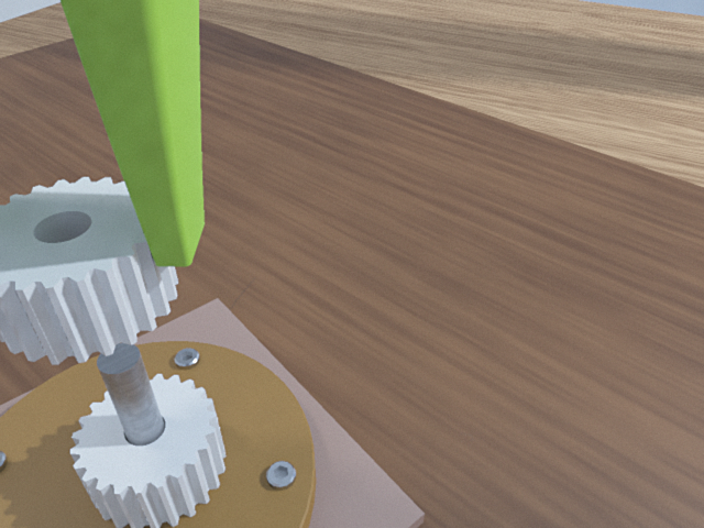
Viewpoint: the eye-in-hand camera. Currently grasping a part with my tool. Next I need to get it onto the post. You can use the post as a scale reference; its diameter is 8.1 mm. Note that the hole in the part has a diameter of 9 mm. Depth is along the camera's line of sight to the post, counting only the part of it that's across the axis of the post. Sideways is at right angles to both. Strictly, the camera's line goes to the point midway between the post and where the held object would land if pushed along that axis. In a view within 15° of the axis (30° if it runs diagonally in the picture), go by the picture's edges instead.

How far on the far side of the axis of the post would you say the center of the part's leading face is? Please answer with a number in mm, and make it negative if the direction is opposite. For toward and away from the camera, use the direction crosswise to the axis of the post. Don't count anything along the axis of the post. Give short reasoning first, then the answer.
Lower end at [90, 299], post at [118, 358]
Gap along the axis ≈ 15.0 mm
Pushed straight on, it lands at [112, 354]
Its miss has a component of 5.5 px to the far side
Scale that way ≈ 3.53 px/mm
Offset = 5.5 / 3.53 = 1.6 mm
Answer: 1.6
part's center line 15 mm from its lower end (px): [65, 232]
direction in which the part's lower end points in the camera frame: [0.00, 0.77, 0.64]
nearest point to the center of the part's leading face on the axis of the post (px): [97, 302]
